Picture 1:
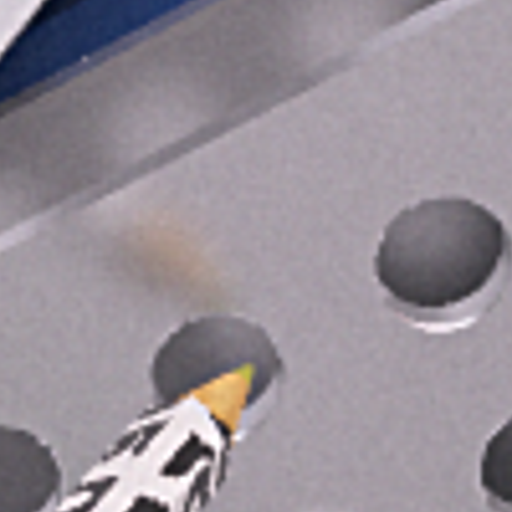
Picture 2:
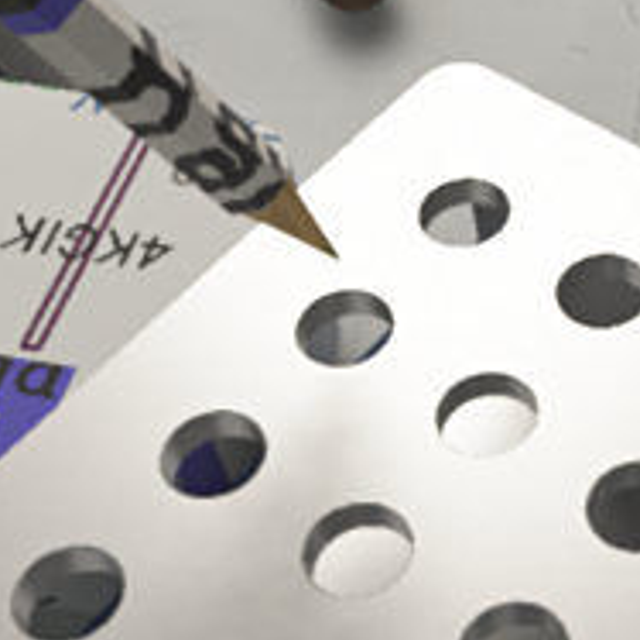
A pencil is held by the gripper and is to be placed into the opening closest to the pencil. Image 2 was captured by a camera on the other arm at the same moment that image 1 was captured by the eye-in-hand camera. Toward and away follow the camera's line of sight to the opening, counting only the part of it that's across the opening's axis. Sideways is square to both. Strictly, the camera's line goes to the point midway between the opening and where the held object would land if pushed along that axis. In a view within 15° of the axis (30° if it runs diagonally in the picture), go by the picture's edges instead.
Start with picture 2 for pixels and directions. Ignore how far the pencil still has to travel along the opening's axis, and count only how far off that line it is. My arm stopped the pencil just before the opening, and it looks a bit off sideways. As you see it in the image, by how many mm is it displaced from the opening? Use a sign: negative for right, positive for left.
-1 mm
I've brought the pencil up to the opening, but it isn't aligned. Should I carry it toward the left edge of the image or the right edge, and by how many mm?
The left edge, 1 mm
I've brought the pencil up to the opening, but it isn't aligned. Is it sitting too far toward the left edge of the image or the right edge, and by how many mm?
The right edge, 1 mm
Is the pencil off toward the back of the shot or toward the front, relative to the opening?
Toward the back
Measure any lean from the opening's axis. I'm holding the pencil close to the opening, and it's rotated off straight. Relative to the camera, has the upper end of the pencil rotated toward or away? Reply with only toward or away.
toward
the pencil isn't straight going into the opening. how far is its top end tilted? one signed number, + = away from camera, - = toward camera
-3°
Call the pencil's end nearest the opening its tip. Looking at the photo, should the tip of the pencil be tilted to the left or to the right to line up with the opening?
To the left.
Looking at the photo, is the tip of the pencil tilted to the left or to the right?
To the right.
